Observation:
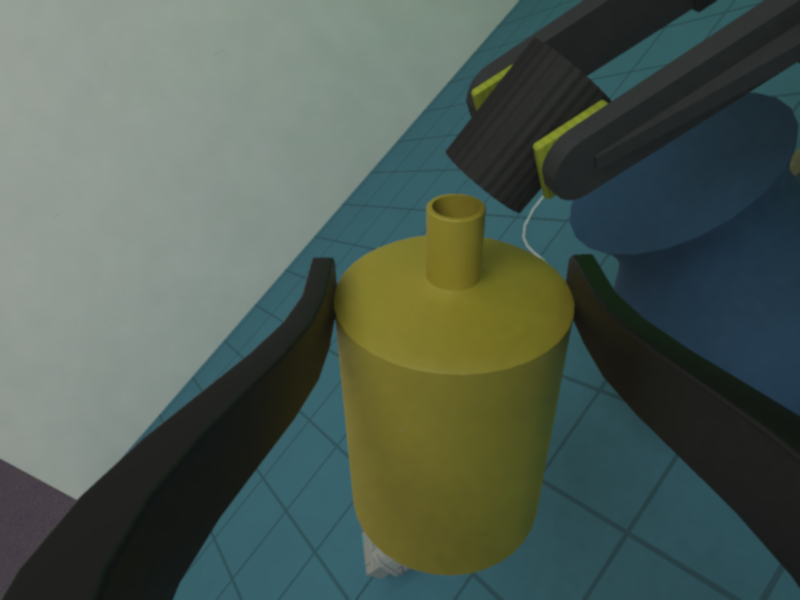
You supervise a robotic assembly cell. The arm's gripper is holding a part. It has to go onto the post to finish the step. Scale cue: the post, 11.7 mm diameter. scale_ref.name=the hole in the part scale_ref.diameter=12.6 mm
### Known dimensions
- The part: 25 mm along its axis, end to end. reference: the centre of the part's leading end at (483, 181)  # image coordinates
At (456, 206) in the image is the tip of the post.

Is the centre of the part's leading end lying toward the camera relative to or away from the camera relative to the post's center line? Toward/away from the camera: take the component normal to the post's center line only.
toward
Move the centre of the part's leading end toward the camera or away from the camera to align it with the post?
away
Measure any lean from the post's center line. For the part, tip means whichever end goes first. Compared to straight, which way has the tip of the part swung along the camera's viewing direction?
Toward the camera
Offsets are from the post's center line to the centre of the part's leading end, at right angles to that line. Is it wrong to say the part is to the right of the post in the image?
No
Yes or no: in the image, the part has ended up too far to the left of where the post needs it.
No
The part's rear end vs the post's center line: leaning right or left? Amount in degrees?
right, 36 degrees
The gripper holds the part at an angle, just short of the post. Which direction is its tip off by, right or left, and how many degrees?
Left, 36 degrees
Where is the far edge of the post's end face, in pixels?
(457, 193)
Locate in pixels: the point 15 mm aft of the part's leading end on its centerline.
(536, 116)
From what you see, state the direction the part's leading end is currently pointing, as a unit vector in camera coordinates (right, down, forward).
[-0.60, 0.72, 0.33]
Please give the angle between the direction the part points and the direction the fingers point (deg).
27 degrees
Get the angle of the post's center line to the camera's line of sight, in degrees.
63 degrees
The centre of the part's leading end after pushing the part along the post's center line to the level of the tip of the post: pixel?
(481, 209)
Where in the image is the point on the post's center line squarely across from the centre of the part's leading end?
(457, 178)
